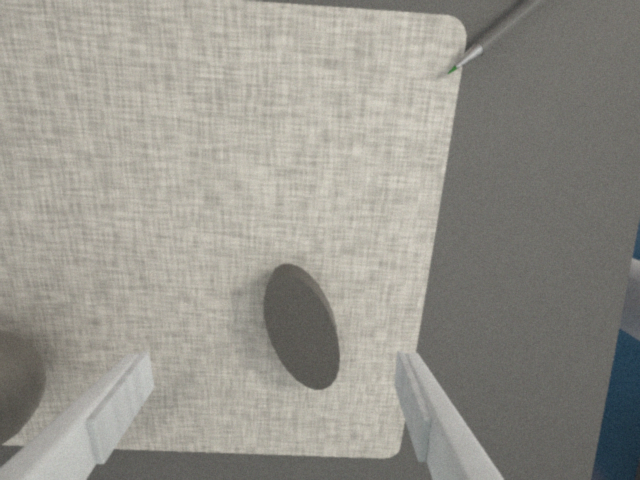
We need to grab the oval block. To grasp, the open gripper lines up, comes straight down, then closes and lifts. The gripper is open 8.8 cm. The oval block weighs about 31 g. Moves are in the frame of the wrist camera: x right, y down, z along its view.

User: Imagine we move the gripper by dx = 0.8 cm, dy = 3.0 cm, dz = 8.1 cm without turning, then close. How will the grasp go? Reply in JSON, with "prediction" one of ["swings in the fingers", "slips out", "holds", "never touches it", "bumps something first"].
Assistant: {"prediction": "holds"}
